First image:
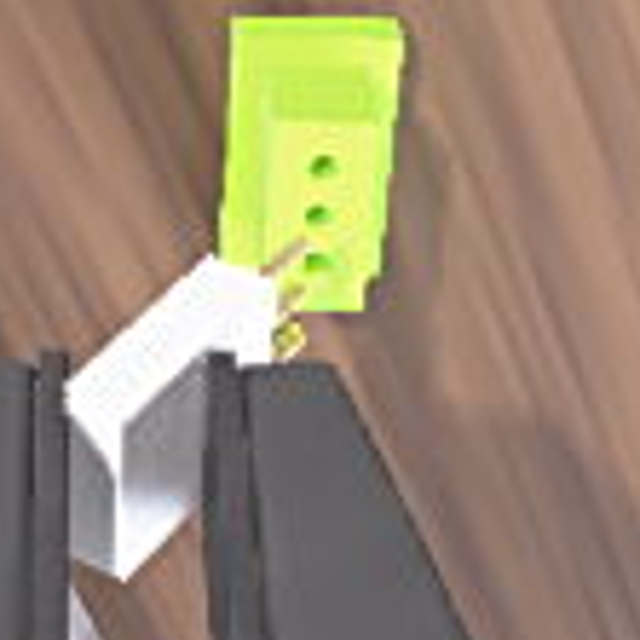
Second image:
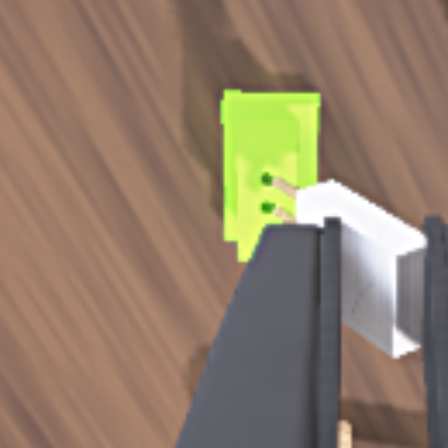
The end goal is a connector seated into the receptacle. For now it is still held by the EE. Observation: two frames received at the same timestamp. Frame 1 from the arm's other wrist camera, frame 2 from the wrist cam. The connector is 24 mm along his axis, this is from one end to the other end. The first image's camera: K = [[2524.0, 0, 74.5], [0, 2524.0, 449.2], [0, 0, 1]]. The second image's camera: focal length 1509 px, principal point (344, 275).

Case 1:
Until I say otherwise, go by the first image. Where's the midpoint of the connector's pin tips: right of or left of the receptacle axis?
Left
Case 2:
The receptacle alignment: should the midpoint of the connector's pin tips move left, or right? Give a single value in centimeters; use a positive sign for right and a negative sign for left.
+0.19
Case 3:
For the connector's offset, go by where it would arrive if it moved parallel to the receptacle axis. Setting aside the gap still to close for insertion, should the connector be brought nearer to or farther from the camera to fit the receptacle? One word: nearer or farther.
nearer
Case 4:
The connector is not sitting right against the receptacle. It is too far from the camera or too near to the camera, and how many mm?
Too far from the camera, by 2.1 mm.
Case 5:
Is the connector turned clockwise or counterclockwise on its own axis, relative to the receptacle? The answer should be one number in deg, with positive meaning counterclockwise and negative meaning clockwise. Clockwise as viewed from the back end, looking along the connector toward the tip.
+1
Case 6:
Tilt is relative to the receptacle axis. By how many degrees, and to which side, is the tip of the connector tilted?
35° to the right
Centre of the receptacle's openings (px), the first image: (318, 217)
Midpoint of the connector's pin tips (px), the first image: (299, 288)
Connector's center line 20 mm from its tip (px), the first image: (125, 455)
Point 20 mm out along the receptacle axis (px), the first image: (346, 389)
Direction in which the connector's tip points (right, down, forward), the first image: [0.57, -0.53, 0.64]
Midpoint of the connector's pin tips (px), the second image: (278, 211)
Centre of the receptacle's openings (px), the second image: (267, 208)
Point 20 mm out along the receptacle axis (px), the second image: (259, 308)
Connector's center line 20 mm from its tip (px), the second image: (388, 283)
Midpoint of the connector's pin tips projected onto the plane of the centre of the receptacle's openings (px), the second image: (280, 189)
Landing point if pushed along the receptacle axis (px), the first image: (294, 249)
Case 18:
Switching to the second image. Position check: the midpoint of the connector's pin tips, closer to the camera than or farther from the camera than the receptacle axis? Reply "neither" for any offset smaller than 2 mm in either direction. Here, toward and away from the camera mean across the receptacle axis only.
Closer
